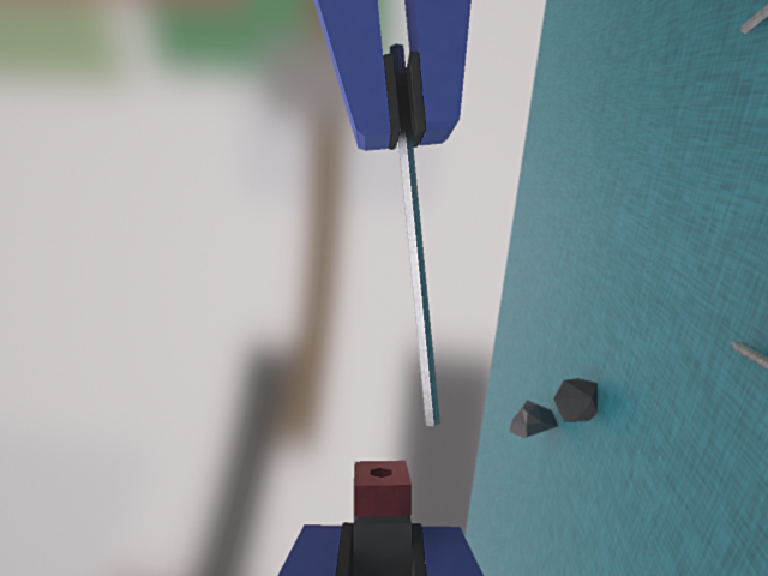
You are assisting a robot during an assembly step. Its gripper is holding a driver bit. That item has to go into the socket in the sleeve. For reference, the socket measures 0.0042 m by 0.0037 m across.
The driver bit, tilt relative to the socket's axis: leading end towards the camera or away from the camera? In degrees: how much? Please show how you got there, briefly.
If it were straight, the driver bit would be seen about 73° from end-on
It's seen about 70° from end-on
Its back end leans 73 - 70 = 3° towards the camera, so its leading end points away from the camera
Final answer: 3° away

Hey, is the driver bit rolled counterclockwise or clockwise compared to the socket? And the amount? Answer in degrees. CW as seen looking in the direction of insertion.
Unclear from this view: probably between 20° clockwise and 14° counterclockwise. A closer look or another angle would help.

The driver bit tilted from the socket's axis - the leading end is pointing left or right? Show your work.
Leading end at [433, 423]
50 mm back along its center line: [410, 192]
If it were straight, that would be at [434, 193]
The difference has a component of 23.8 px left
At about 4.7 px/mm, that's 23.8 / 4.7 = 5.1 mm
Its back end leans asin(5.1 / 50) = 6° that way, so its leading end points right
Final answer: right

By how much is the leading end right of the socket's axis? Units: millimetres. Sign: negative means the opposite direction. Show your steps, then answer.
Leading end at [433, 423], socket at [381, 472]
Gap along the axis ≈ 2.4 mm
Pushed straight in, it lands at [433, 434]
Its miss has a component of 50.9 px right
Scale that way ≈ 5.11 px/mm
Offset = 50.9 / 5.11 = 10.0 mm
Final answer: 10.0

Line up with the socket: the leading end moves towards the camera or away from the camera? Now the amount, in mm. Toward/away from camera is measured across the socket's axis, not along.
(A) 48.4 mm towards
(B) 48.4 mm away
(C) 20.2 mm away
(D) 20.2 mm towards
D

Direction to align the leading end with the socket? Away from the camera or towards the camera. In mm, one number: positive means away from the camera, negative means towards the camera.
-20.2
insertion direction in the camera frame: [0.00, 1.00, 0.02]
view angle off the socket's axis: 67°
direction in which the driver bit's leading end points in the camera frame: [0.10, 0.99, 0.05]
